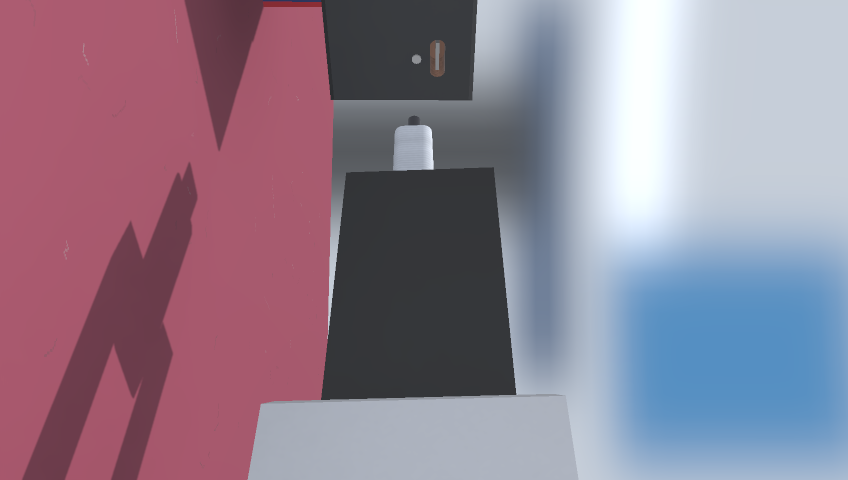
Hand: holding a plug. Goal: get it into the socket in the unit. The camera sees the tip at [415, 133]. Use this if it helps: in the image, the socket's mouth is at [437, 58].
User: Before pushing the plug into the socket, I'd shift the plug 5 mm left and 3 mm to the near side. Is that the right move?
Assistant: No. That move goes the wrong way. Swing the plug's rear end 4.3° to the far side, pivoting on its tip. Turn it 2.6° clockwise, as seen from its rear end. Shift the plug 5 mm right and 3 mm to the near side. Then push it straight in.

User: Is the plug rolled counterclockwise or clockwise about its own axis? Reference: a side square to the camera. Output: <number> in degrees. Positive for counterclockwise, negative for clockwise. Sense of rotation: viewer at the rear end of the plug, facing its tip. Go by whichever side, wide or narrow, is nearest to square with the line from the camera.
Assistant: 3.5

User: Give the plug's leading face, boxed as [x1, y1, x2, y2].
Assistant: [407, 115, 422, 150]

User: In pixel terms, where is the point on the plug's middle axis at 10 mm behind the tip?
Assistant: [414, 163]

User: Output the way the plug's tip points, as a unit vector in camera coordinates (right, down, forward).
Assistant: [0.00, -0.65, 0.76]

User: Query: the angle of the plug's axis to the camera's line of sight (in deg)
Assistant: 33.3°

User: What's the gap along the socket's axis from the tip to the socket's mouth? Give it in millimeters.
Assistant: 21 mm

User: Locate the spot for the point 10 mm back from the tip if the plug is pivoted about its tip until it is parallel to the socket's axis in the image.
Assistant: [414, 166]
